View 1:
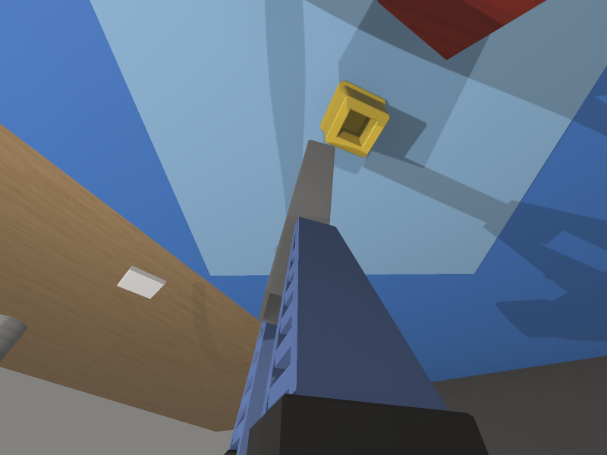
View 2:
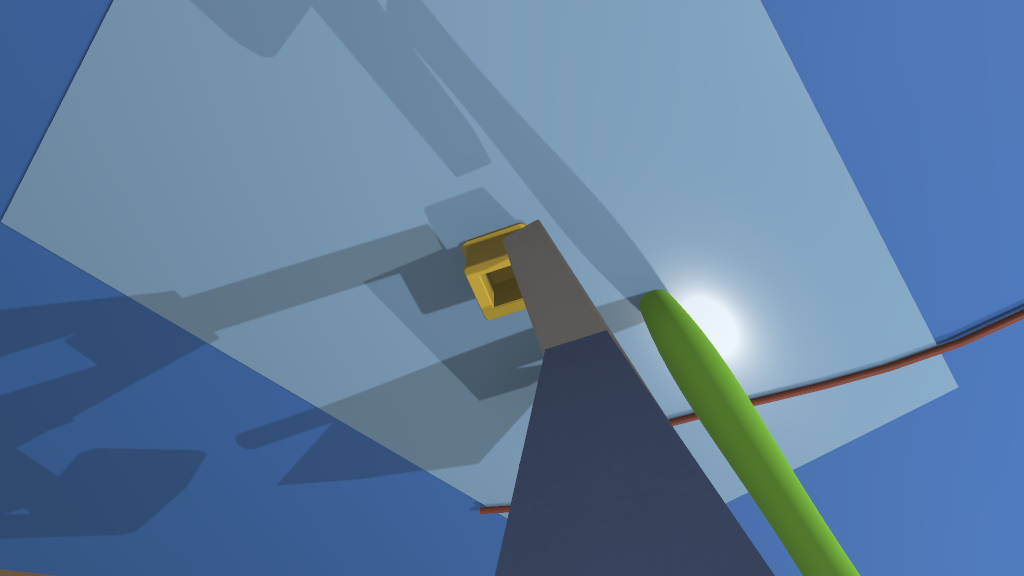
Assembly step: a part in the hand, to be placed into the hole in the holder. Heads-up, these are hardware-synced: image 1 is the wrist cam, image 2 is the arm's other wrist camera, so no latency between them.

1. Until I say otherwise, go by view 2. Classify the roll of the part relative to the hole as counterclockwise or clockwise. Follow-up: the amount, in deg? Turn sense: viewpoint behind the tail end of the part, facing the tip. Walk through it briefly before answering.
Across its tip, its midline runs from (511, 256) to (547, 235)
Matched to the hole, that would run from (510, 253) to (549, 238)
So it's rolled about 9° counterclockwise
Answer: counterclockwise, 9°

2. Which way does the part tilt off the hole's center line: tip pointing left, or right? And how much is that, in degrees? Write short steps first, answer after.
Tip at (529, 246)
50 mm back along its center line: (566, 319)
If it were straight, that would be at (544, 326)
The difference has a component of 22.2 px right
At about 3.94 px/mm, that's 22.2 / 3.94 = 5.6 mm
Its tail end leans asin(5.6 / 50) = 6° that way, so its tip points left
Answer: left, 6°

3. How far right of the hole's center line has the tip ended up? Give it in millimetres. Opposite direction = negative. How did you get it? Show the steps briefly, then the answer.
Tip at (529, 246), hole at (505, 286)
Gap along the axis ≈ 9.8 mm
Pushed straight in, it lands at (527, 235)
Its miss has a component of 27.2 px right
Scale that way ≈ 2.55 px/mm
Offset = 27.2 / 2.55 = 10.7 mm
Answer: +10.7

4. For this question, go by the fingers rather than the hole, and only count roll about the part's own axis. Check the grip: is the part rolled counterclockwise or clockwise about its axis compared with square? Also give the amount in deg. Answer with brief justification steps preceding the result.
Across its tip, its midline runs from (511, 256) to (547, 235)
Square in the fingers, that would run from (510, 254) to (548, 237)
So it's rolled about 7° counterclockwise
Answer: counterclockwise, 7°

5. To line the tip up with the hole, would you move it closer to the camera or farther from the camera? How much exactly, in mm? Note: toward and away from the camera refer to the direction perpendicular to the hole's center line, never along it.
farther, 21.0 mm
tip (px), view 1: (318, 155)
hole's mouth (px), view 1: (356, 129)
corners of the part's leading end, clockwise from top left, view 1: (308, 139), (335, 146), (327, 171), (302, 164)
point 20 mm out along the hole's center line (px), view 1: (362, 145)
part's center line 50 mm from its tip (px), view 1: (308, 206)
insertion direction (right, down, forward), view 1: [0.02, -0.67, 0.74]
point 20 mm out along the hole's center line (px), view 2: (507, 313)
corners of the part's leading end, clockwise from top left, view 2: (501, 239), (538, 218), (556, 252), (520, 272)
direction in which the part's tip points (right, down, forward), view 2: [-0.15, -0.46, 0.87]
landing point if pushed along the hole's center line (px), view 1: (318, 147)
